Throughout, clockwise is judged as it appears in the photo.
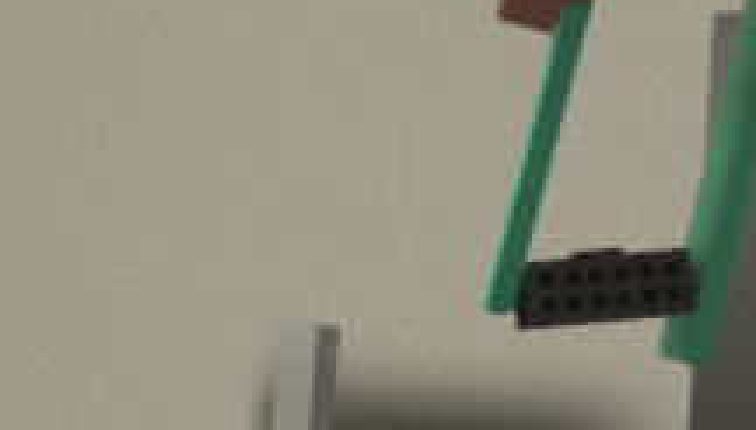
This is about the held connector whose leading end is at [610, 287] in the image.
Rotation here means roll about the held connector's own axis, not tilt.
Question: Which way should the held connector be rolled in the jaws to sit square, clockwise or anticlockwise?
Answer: Clockwise
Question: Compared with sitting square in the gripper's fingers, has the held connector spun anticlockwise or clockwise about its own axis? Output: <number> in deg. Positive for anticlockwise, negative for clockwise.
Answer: 20.0
